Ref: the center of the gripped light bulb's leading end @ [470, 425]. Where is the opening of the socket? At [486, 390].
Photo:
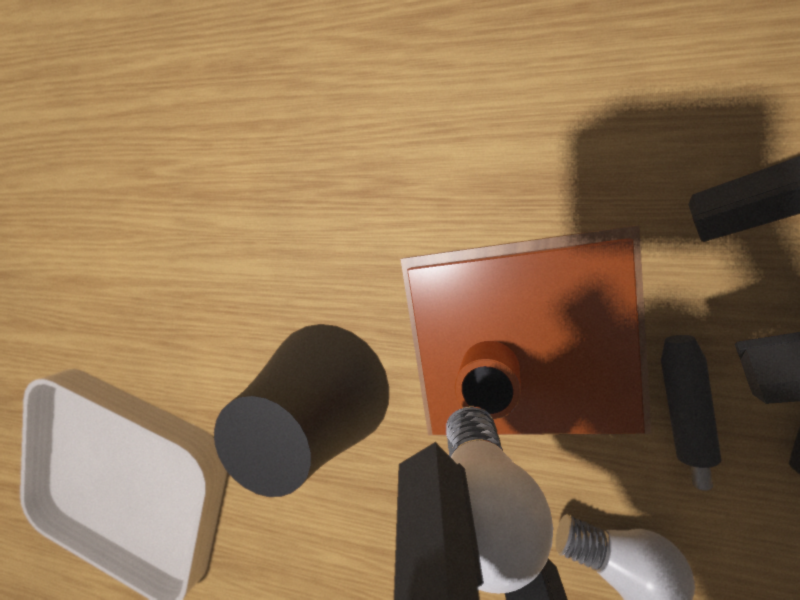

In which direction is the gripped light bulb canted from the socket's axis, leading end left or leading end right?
left
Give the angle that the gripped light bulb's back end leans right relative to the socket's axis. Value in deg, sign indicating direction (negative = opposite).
14.9
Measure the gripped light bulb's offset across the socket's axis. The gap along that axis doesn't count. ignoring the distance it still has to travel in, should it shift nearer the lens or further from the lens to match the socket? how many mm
nearer the lens, 6.8 mm
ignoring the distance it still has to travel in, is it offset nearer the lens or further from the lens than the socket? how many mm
further from the lens, 6.8 mm
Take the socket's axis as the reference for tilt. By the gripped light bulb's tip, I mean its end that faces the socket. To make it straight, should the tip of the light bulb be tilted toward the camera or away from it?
The tip should be tilted 9.3° away from the camera.
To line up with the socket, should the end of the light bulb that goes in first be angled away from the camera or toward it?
away
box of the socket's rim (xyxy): [461, 366, 513, 413]
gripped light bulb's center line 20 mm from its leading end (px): [481, 482]
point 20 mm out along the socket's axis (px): [482, 422]
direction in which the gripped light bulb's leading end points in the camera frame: [0.02, -0.38, 0.92]
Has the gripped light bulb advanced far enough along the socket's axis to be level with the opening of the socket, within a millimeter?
no
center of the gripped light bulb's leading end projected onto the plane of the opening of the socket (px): [473, 408]
